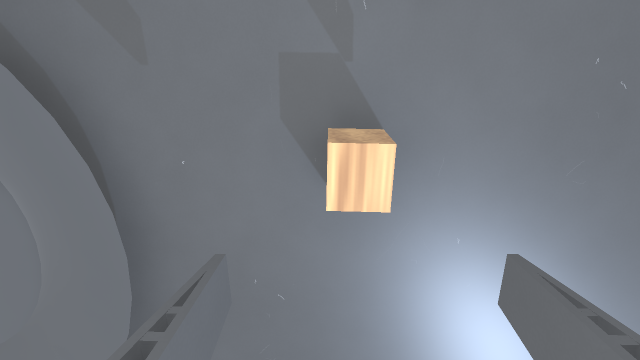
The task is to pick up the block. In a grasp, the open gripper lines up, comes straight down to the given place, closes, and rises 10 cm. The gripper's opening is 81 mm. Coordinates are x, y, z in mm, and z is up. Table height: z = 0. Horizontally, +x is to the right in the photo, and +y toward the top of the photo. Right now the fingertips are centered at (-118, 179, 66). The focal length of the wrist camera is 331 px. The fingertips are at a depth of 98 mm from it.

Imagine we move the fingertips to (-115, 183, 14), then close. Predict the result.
It's held firmly, and lifts cleanly.

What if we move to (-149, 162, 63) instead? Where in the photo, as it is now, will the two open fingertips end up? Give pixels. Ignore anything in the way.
(141, 315) and (388, 316)

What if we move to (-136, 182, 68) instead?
(163, 272) and (442, 273)

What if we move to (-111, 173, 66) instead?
(252, 295) and (521, 296)

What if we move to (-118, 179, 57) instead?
(237, 261) and (487, 261)
